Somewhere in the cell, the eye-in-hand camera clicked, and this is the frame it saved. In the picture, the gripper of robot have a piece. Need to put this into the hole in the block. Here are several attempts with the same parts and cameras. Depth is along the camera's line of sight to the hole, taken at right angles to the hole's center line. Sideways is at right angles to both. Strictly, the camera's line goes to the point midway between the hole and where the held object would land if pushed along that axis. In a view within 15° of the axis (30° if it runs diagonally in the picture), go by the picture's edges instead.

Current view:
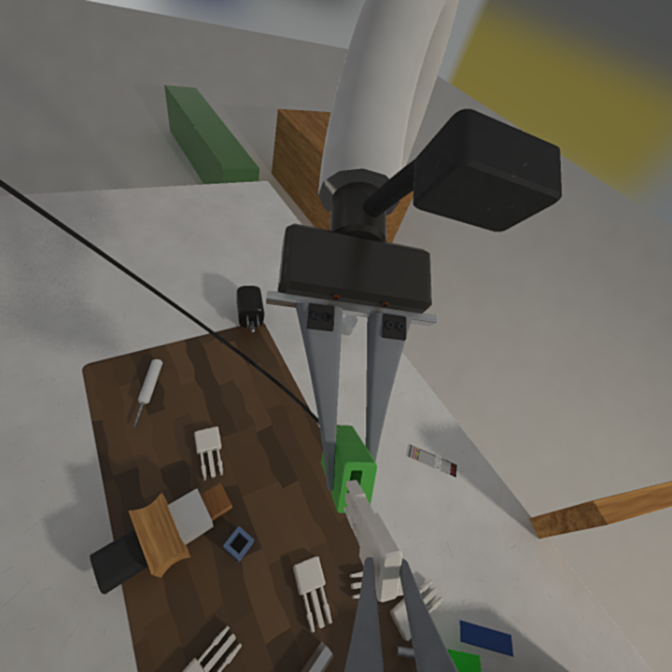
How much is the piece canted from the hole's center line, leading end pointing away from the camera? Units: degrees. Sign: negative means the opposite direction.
-6

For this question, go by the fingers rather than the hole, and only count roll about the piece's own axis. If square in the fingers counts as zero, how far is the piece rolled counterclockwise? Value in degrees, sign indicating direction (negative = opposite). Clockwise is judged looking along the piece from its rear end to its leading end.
-1

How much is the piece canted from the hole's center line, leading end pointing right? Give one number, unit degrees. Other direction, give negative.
-3

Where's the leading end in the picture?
(350, 495)

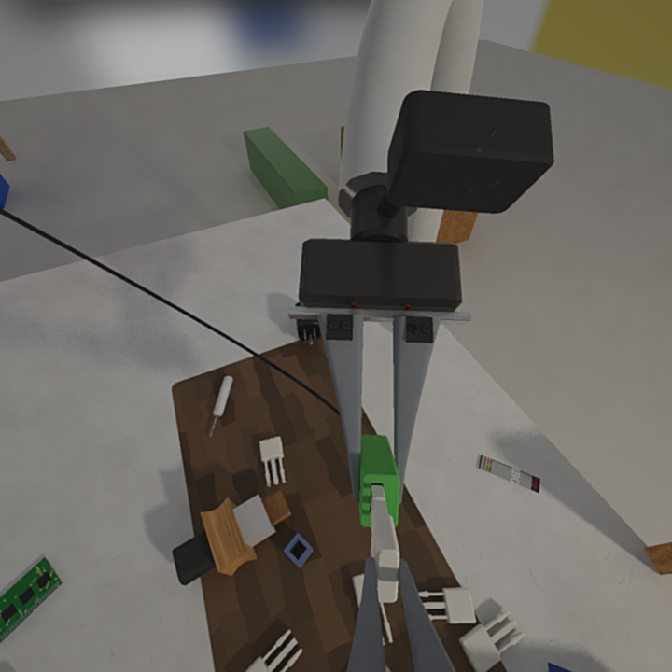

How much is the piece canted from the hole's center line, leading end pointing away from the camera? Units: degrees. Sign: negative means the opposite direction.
0

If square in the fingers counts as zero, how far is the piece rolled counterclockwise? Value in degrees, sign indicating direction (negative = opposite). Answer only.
0

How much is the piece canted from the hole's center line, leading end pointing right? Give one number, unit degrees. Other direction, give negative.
0

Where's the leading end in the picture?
(376, 500)

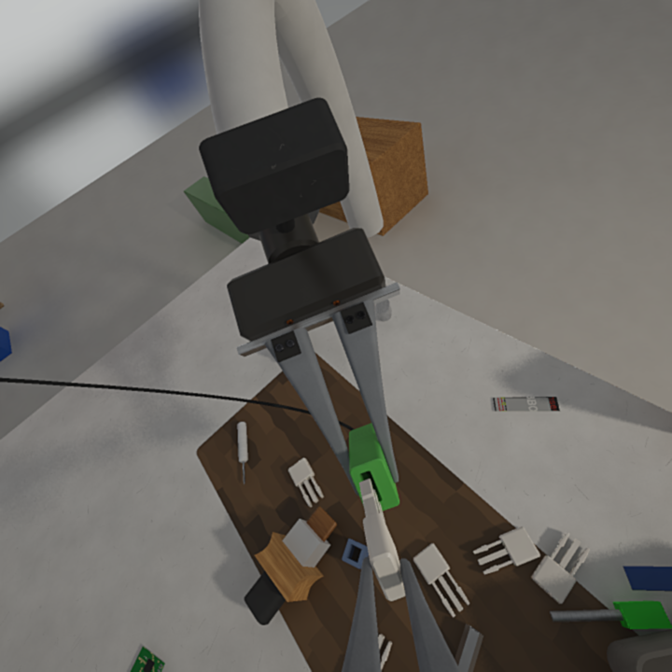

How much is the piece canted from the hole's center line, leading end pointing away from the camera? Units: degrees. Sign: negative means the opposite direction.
-6

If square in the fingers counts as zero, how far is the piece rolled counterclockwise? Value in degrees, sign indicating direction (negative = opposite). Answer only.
23

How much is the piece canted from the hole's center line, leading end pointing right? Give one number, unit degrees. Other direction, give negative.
-4

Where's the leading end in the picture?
(369, 493)

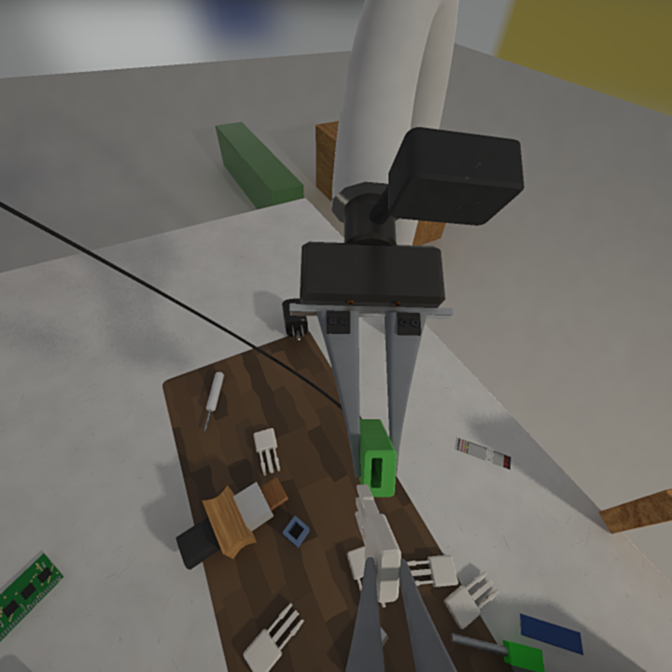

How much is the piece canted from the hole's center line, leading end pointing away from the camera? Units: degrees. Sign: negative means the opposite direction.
-2

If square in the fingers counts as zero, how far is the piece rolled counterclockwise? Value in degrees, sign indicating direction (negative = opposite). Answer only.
0

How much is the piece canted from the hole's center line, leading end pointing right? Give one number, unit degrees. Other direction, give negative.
-6

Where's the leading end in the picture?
(361, 499)
